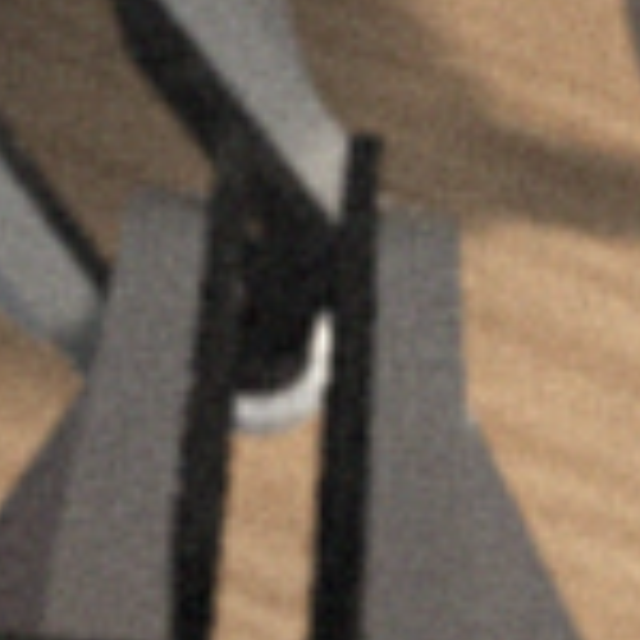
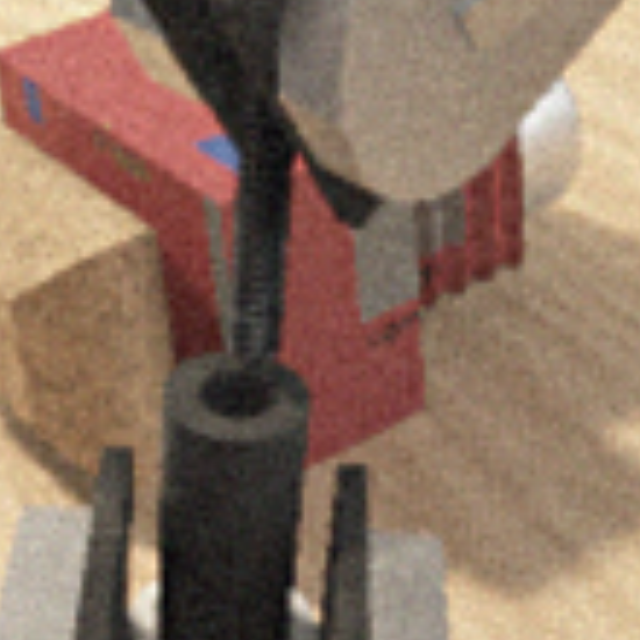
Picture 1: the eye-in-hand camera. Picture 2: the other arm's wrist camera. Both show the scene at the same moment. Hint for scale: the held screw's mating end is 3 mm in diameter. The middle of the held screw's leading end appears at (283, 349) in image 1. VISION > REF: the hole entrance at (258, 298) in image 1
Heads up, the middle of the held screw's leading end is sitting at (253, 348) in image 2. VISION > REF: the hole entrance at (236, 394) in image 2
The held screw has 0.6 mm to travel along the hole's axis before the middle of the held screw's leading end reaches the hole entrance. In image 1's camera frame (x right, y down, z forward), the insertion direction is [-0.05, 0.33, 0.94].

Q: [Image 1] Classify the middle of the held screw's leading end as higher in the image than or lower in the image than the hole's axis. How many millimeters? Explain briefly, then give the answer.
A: Tip at (283, 349), hole at (258, 298)
Gap along the axis ≈ 0.6 mm
Pushed straight in, it lands at (283, 351)
Its miss has a component of 52.7 px toward the bottom of the picture
Scale that way ≈ 17.32 px/mm
Offset = 52.7 / 17.32 = 3.0 mm
Answer: Lower, 3.0 mm
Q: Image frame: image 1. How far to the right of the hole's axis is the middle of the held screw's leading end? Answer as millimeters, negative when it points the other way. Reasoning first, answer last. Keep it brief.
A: Tip at (283, 349), hole at (258, 298)
Gap along the axis ≈ 0.6 mm
Pushed straight in, it lands at (283, 351)
Its miss has a component of 25.1 px to the right
Scale that way ≈ 17.64 px/mm
Offset = 25.1 / 17.64 = 1.4 mm
Answer: +1.4
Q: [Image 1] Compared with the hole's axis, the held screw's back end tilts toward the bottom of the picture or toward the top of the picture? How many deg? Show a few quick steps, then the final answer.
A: Tip at (283, 349)
20 mm back along its center line: (288, 286)
If it were straight, that would be at (288, 286)
The difference has a component of 0.0 px toward the bottom of the picture
At about 20.68 px/mm, that's 0.0 / 20.68 = 0.0 mm
Its back end leans asin(0.0 / 20) = 0° that way
Answer: 0°
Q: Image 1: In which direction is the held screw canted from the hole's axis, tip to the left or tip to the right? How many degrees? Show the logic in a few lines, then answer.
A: Tip at (283, 349)
20 mm back along its center line: (288, 286)
If it were straight, that would be at (288, 286)
The difference has a component of 0.0 px to the right
At about 21.1 px/mm, that's 0.0 / 21.1 = 0.0 mm
Its back end leans asin(0.0 / 20) = 0° that way
Answer: 0°
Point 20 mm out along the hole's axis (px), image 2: (258, 35)
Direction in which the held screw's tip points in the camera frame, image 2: [-0.06, 0.85, 0.52]
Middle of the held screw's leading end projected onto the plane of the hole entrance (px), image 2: (253, 358)
